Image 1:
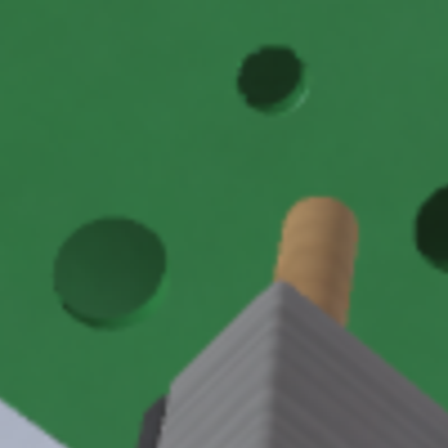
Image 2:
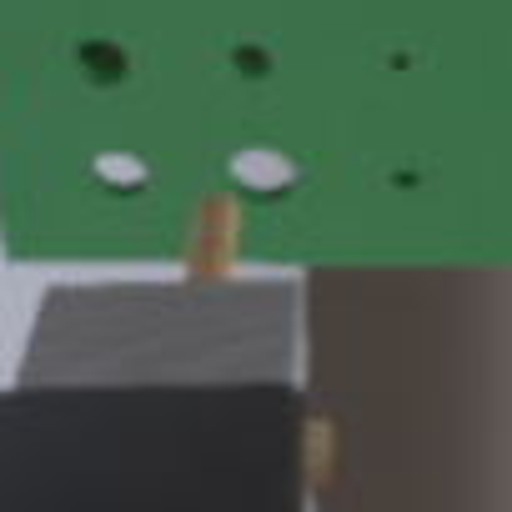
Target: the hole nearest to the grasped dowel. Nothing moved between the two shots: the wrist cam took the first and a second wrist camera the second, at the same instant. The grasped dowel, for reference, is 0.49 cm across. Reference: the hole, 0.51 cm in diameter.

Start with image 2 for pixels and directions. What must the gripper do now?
Swing the grasped dowel's tail end 17° away from the camera, pivoting on its leading end. Shift the grasped dowel 0.8 mm right and 2.8 mm away from the camera. Then push it straight in.
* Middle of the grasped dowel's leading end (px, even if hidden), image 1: [321, 227]
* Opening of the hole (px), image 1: [273, 80]
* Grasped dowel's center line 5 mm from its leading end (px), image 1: [316, 261]
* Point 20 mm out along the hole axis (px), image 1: [320, 151]
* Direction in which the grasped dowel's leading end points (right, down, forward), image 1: [0.00, -0.42, 0.91]
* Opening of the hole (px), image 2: [249, 63]
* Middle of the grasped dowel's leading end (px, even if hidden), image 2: [217, 212]
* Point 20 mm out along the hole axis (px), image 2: [231, 169]
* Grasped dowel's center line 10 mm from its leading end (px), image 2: [211, 253]
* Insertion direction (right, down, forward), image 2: [0.06, -0.66, 0.75]
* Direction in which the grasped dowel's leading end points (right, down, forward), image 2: [0.00, -0.42, 0.91]
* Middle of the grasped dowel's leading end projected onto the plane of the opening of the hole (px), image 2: [245, 44]
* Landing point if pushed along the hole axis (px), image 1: [249, 112]
